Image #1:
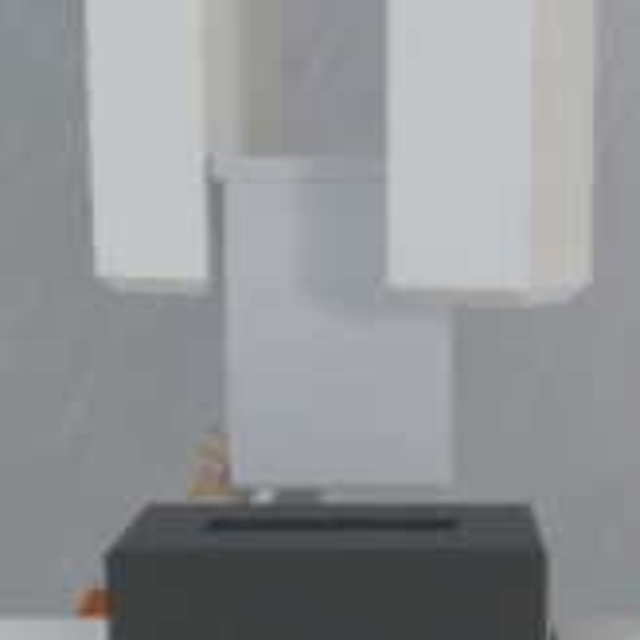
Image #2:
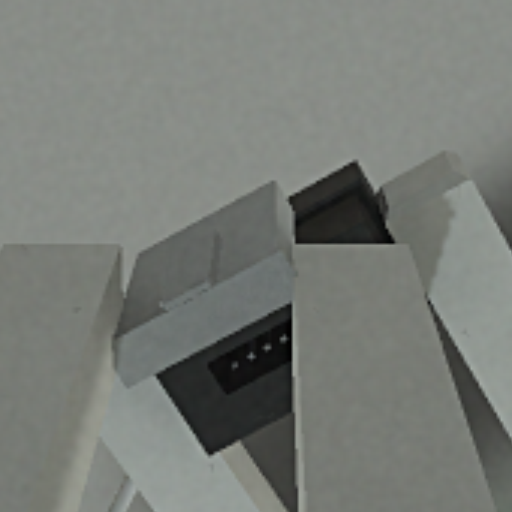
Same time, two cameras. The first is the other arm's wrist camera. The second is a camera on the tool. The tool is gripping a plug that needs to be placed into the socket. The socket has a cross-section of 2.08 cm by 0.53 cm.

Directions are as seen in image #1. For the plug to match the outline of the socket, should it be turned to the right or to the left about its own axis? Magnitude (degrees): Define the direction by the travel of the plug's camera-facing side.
1° right
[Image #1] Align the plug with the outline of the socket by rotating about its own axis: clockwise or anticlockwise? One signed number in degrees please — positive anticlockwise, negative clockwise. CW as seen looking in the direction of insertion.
1
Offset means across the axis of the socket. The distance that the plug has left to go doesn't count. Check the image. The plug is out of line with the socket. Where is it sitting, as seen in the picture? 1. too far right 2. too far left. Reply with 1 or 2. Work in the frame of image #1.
1
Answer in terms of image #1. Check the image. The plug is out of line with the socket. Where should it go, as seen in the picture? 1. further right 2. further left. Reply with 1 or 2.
2
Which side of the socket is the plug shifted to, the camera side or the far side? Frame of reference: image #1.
The far side, 17.7 mm.
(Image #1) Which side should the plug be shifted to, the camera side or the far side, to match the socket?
The camera side, 17.7 mm.
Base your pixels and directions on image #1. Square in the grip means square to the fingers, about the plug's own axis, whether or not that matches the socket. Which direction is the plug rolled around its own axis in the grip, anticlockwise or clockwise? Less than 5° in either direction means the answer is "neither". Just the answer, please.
Anticlockwise
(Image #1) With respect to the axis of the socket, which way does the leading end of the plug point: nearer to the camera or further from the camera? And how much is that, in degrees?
0°
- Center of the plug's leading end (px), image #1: x=342, y=484
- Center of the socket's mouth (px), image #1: x=332, y=524
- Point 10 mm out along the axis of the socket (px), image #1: x=331, y=404
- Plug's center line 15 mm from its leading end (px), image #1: x=340, y=323
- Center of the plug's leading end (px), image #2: x=214, y=232
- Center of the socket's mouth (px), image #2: x=283, y=343
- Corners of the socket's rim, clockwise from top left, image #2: x=205, y=364, x=343, y=289, x=362, y=322, x=226, y=395
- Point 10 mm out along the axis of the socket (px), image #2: x=284, y=375
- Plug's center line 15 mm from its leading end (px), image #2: x=209, y=272
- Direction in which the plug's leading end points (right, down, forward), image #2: [-0.01, -0.28, 0.96]
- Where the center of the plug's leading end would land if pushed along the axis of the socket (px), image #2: x=214, y=232
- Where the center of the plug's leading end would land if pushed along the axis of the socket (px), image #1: x=342, y=486
